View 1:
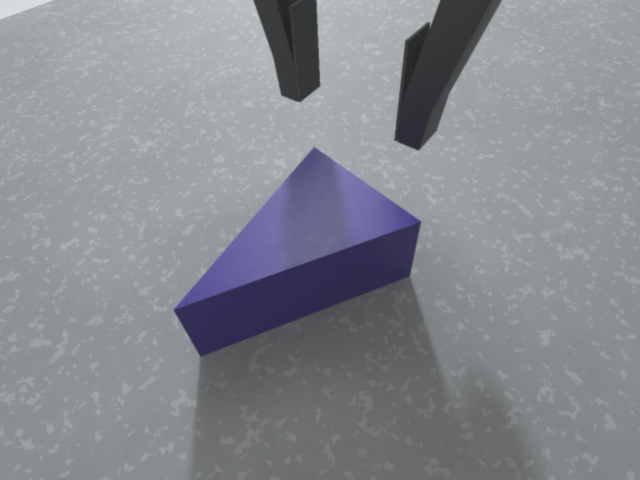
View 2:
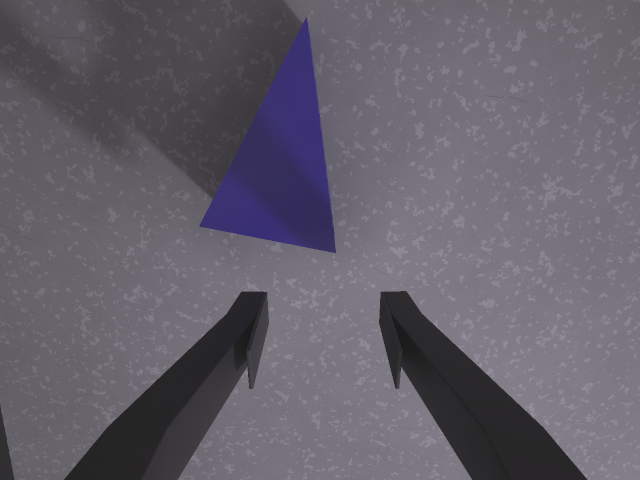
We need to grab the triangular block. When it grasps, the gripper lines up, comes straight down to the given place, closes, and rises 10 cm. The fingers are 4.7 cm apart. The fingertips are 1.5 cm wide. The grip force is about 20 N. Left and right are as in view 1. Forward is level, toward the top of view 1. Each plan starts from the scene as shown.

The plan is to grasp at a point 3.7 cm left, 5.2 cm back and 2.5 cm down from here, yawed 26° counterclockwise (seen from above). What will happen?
A finger hits the triangular block on the way in.

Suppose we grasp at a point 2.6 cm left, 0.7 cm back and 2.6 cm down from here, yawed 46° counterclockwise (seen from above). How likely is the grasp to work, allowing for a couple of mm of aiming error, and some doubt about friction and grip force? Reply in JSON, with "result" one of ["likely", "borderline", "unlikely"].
{"result": "unlikely"}

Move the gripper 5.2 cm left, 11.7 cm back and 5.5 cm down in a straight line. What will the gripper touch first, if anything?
The triangular block

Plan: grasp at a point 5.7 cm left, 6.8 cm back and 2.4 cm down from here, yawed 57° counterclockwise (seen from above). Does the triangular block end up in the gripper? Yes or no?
No
